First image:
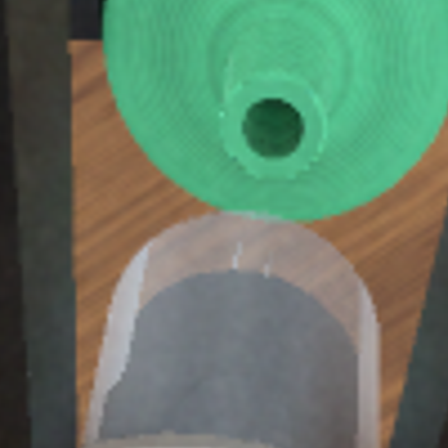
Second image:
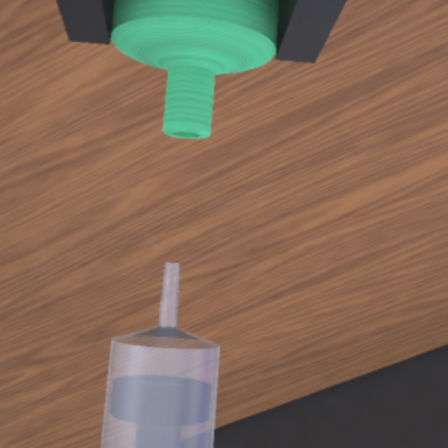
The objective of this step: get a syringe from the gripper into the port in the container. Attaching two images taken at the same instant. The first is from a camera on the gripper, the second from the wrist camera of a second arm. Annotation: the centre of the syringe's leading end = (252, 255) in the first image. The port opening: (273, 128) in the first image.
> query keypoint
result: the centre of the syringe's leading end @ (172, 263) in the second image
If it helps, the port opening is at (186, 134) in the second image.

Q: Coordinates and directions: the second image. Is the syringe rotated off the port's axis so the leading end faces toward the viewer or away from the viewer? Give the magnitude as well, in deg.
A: 0 deg
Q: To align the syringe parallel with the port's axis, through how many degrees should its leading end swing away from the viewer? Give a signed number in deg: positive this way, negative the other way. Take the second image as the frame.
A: 0
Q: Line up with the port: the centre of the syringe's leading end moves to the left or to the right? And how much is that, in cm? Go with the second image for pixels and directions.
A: 0.06 cm right
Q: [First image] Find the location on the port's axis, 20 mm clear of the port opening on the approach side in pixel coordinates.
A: (263, 220)
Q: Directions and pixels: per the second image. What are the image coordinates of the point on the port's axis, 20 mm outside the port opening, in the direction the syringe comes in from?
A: (178, 229)
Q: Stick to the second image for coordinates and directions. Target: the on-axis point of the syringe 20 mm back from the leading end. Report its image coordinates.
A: (164, 364)
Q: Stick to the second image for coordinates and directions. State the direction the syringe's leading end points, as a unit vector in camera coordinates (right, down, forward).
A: [0.07, -0.98, 0.20]
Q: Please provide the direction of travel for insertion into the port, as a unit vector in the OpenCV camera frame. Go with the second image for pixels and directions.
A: [0.07, -0.98, 0.20]
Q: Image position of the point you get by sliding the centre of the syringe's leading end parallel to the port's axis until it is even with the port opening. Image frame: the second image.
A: (183, 134)
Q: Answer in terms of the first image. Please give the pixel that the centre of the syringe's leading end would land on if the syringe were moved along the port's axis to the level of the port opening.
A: (266, 128)
